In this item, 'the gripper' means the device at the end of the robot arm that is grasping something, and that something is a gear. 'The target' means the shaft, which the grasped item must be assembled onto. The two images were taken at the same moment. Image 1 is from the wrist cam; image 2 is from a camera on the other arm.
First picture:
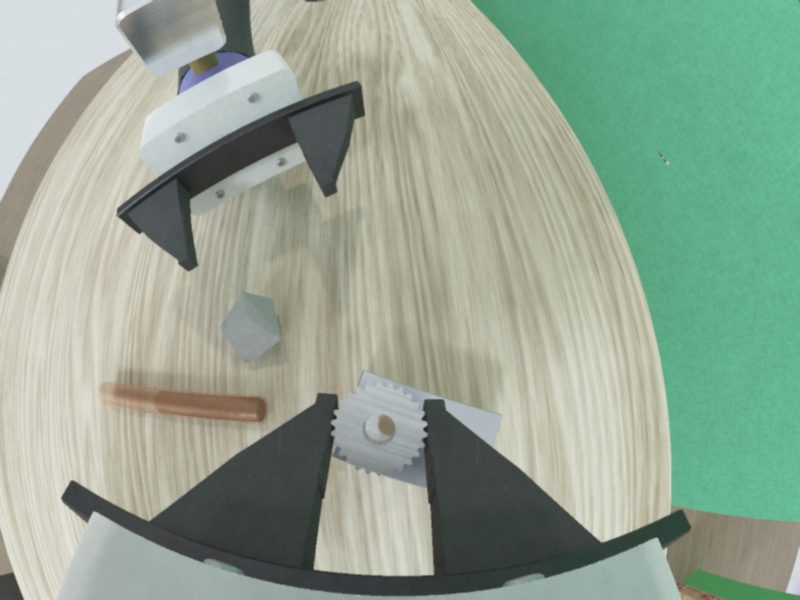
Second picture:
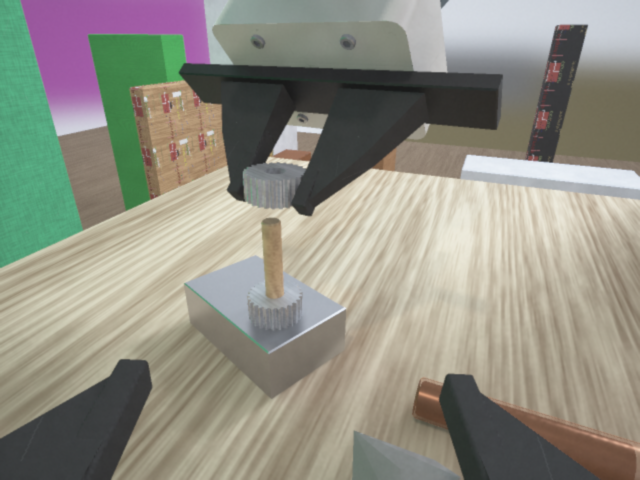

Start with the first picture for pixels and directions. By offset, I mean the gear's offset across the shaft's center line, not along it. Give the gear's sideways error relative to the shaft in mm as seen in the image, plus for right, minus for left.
-2.8 mm
